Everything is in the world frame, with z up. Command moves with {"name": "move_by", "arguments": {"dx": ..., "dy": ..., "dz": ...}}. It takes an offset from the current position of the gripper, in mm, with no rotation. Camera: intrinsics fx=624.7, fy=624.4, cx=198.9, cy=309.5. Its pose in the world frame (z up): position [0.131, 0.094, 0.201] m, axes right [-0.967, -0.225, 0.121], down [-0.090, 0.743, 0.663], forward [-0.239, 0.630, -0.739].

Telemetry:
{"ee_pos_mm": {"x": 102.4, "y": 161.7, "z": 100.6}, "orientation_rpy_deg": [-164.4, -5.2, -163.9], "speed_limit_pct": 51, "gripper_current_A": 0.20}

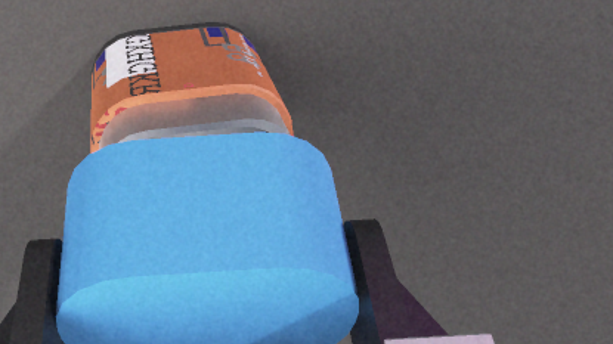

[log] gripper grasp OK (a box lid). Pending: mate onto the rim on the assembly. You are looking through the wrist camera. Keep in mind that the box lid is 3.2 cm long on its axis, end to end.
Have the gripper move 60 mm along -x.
{"name": "move_by", "arguments": {"dx": -60.0, "dy": 0.0, "dz": 0.0}}

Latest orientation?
[-164.4, -5.2, -163.9]
